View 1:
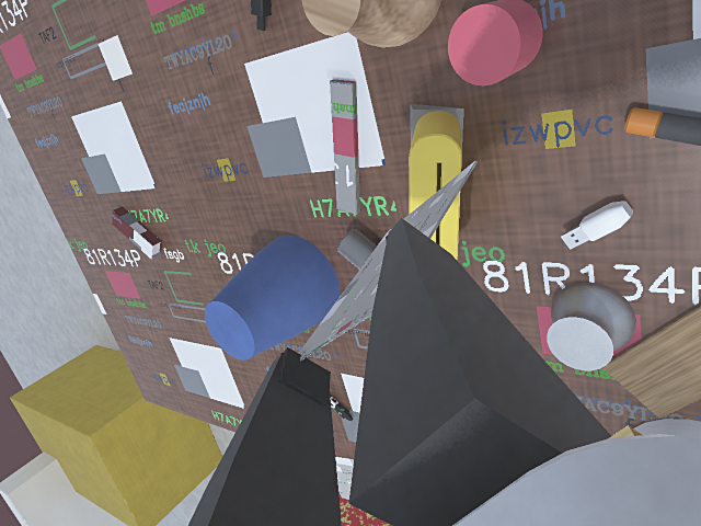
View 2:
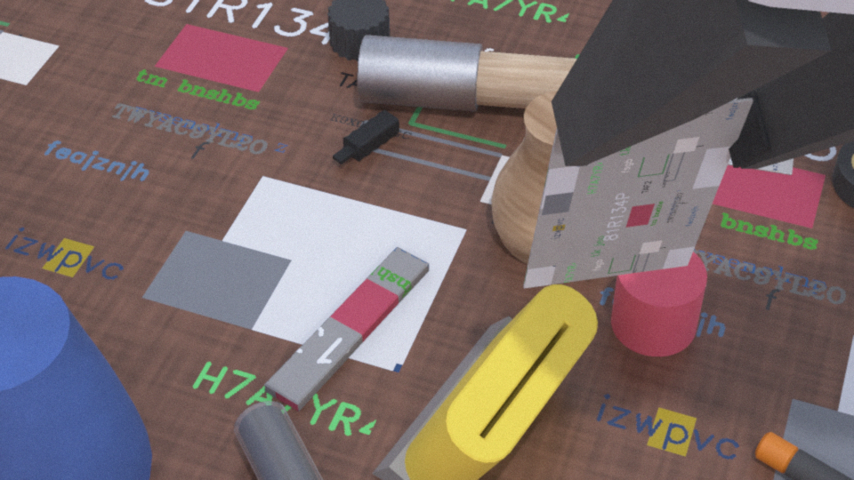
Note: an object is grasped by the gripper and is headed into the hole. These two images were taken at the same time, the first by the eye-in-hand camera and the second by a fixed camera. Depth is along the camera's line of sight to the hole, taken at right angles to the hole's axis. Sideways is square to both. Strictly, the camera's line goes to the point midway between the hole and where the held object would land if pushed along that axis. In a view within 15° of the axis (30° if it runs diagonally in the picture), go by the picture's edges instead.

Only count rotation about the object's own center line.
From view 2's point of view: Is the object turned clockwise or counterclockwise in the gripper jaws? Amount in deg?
6° clockwise

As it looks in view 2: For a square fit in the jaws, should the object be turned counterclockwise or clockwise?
Counterclockwise

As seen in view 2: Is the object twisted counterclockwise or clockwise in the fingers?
Clockwise
